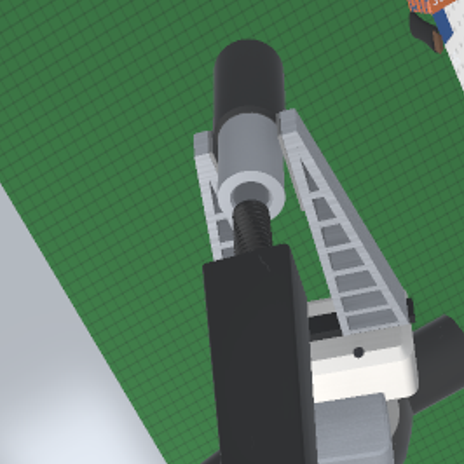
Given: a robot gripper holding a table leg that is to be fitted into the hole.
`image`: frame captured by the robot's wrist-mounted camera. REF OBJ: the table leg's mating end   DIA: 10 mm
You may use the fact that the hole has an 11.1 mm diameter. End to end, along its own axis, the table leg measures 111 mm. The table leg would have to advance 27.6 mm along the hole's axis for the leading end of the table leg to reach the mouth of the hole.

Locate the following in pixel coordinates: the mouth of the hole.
(251, 198)
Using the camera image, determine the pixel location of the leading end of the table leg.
(250, 213)
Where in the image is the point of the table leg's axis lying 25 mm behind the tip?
(257, 289)
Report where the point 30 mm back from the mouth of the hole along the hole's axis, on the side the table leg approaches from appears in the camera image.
(252, 277)
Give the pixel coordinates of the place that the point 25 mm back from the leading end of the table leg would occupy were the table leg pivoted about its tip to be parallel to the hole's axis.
(252, 290)
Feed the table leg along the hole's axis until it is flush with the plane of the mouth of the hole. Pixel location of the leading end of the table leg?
(249, 138)
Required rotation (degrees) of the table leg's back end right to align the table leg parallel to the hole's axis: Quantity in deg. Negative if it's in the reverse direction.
-2.6
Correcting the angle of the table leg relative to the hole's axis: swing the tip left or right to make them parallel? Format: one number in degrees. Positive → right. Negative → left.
2.6
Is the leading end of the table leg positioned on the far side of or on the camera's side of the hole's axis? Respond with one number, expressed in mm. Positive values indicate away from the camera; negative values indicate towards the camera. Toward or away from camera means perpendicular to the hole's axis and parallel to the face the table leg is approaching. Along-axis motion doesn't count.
-20.8
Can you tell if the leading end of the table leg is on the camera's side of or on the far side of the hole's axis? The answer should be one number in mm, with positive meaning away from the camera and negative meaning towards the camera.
-20.8
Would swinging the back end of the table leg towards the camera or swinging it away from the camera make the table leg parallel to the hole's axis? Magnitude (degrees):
0.4 degrees away
